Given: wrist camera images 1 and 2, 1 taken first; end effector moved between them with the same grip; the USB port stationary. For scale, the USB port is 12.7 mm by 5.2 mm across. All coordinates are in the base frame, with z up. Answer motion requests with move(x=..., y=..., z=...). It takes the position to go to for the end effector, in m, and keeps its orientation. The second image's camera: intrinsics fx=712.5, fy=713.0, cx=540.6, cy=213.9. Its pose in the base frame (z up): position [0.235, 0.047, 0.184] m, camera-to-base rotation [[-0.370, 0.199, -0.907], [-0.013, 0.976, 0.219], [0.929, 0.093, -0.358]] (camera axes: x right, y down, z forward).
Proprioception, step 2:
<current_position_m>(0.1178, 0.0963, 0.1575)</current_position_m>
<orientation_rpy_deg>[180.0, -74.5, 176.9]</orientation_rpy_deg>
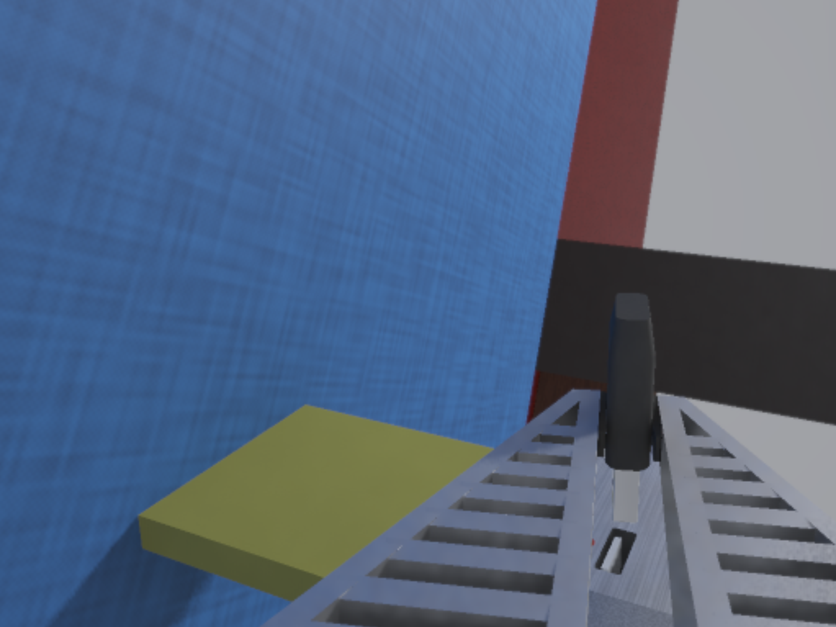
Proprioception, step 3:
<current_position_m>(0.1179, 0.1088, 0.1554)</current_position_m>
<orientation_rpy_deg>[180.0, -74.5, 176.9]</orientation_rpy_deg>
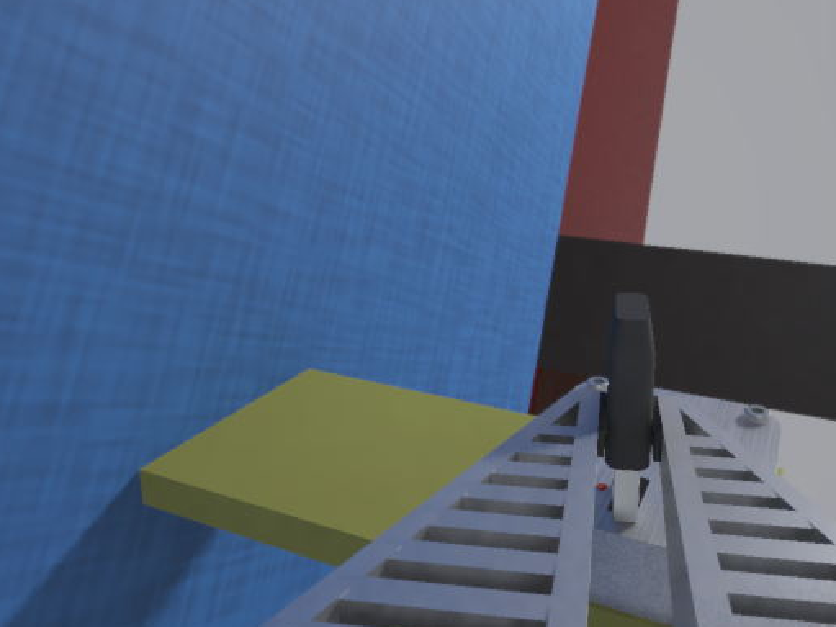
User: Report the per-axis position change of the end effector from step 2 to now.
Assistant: (0.0001, 0.0125, -0.0021)
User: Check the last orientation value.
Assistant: [180.0, -74.5, 176.9]
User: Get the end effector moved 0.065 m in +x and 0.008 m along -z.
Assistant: move(x=0.1829, y=0.1088, z=0.1474)
